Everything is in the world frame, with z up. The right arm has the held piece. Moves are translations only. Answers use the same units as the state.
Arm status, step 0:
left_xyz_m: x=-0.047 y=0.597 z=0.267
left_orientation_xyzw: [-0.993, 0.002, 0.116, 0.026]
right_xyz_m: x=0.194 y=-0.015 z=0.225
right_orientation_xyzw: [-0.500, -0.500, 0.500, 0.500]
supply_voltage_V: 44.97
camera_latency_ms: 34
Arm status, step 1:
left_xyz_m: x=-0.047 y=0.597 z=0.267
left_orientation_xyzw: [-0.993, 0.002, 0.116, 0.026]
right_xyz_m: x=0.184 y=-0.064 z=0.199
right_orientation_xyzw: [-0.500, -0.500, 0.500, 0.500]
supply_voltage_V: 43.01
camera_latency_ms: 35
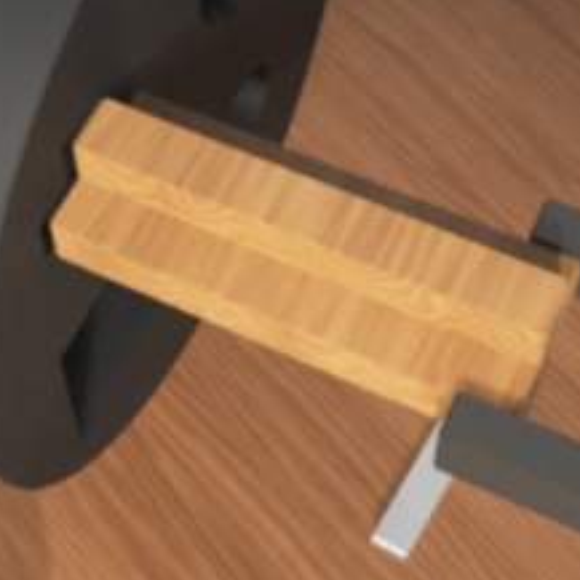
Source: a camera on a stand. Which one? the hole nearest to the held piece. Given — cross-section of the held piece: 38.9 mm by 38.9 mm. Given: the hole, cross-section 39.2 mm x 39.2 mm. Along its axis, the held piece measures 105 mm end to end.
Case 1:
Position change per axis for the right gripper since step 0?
x=-0.010 y=-0.049 z=-0.026
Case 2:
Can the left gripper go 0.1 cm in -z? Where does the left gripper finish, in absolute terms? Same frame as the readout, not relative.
x=-0.047 y=0.597 z=0.266
